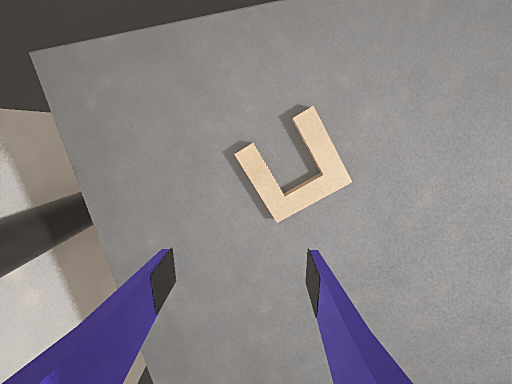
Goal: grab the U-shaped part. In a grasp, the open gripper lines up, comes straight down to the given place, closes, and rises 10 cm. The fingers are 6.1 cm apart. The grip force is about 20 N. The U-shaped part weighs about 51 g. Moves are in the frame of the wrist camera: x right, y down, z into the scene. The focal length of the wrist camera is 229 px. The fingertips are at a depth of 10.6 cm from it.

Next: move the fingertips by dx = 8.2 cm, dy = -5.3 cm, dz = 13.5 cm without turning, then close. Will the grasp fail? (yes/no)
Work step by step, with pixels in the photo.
Open fingertips: (297, 173) and (355, 173)
Their height above the table: 0.4 cm
Way in: clear.
The fingers overlap it by 0.7 cm from their tips.
Width at the pads: 4.5 cm
Once gripped, the pads press on it about 20° from head-on.
Weight: about 51 g
Center of mass: (296, 172), 3.6 cm horizontally from the middle of where it's gripped
The pads can hold that.
Answer: no
